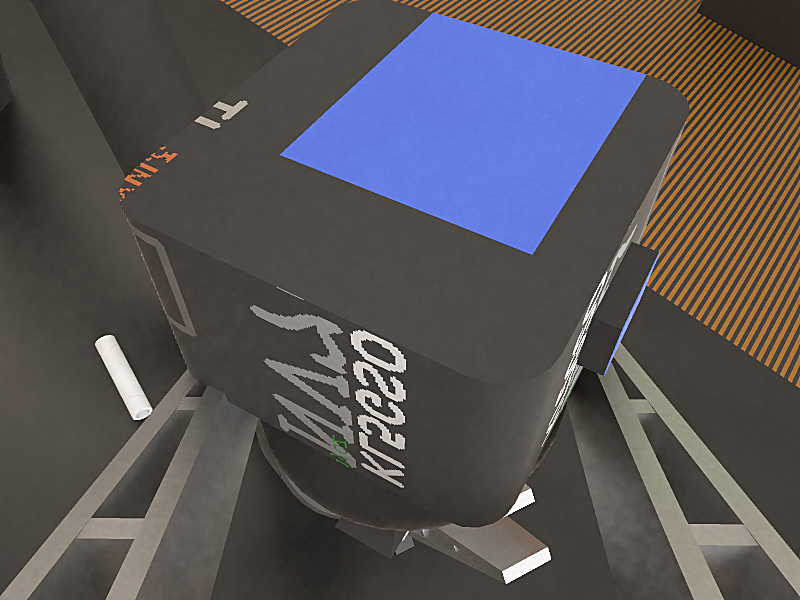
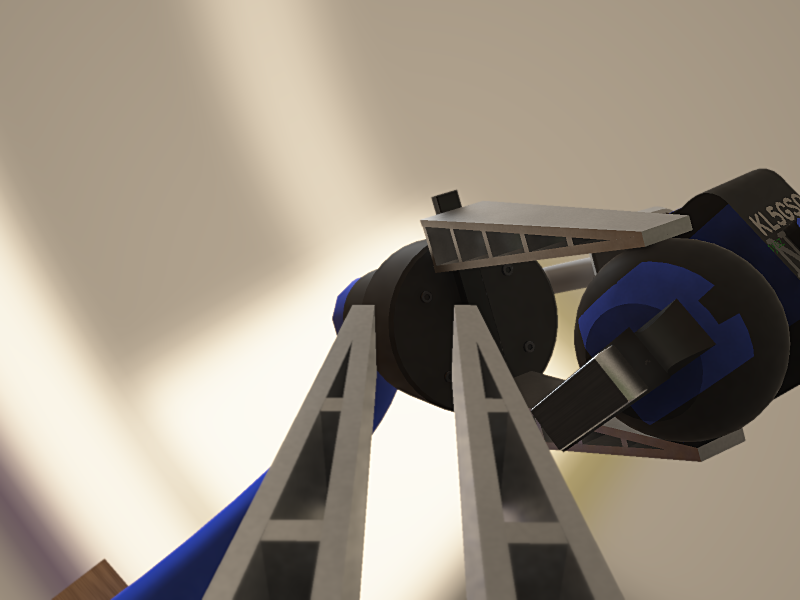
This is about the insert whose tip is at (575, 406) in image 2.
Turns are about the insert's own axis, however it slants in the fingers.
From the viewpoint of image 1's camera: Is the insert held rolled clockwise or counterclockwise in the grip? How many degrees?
Clockwise, 29°
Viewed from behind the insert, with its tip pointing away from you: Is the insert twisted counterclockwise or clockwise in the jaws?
Clockwise
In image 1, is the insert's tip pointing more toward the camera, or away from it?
Away
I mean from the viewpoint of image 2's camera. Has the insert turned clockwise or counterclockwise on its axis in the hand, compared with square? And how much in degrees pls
Counterclockwise, 29°
